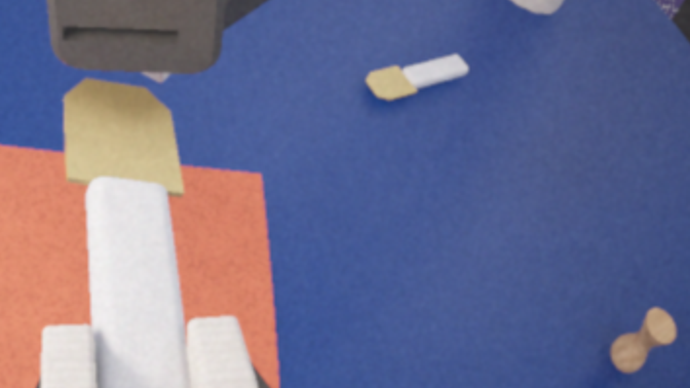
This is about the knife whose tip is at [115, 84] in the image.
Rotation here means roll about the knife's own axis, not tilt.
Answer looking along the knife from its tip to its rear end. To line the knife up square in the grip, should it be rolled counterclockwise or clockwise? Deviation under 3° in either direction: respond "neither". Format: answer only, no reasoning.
Clockwise
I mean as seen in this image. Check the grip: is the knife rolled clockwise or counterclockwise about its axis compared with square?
Clockwise
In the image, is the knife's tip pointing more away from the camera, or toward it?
Away
